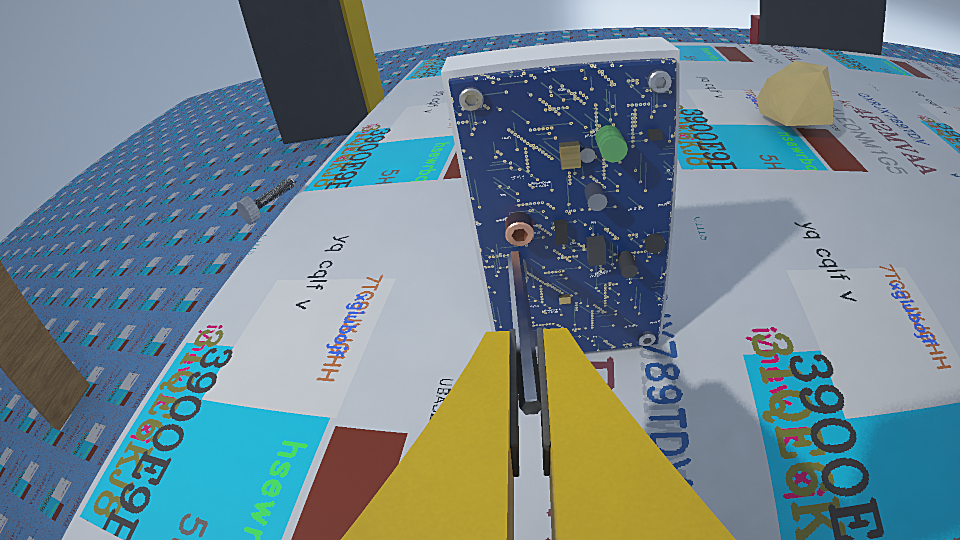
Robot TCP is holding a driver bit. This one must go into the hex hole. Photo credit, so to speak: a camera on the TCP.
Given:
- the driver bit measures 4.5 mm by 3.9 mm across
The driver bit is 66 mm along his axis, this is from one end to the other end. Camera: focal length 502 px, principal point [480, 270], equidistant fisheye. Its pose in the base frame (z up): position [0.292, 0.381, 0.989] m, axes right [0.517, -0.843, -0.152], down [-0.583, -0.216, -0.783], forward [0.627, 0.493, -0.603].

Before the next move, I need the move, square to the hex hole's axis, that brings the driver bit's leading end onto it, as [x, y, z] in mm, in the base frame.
[1.0, -1.8, 4.8]
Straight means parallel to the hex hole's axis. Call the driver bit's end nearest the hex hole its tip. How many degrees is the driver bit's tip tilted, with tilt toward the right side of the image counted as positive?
-2°
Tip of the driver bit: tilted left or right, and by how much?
Left by 2°
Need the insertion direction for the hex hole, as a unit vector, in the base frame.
[0.87, 0.49, 0.00]
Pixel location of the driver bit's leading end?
[514, 256]
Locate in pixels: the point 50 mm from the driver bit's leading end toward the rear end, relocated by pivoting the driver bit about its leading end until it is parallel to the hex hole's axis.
[518, 389]
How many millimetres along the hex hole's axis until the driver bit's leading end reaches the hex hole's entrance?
4.1 mm
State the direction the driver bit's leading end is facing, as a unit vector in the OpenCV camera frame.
[0.01, -0.44, 0.90]
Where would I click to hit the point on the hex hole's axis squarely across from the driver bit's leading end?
[520, 243]
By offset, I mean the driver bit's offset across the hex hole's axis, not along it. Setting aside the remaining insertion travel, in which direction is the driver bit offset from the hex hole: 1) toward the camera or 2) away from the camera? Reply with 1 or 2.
2
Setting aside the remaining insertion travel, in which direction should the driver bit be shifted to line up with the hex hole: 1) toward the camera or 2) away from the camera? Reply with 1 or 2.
1
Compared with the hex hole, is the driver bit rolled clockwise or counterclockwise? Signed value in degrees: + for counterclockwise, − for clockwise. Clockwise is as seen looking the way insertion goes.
-3
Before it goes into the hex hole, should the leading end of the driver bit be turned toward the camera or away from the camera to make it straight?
toward
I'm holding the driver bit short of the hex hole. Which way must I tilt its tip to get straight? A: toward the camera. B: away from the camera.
A
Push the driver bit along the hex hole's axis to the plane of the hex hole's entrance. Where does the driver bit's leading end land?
[514, 248]
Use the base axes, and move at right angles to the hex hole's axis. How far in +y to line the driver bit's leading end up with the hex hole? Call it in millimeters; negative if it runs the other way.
-1.8
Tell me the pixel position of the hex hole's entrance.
[519, 235]
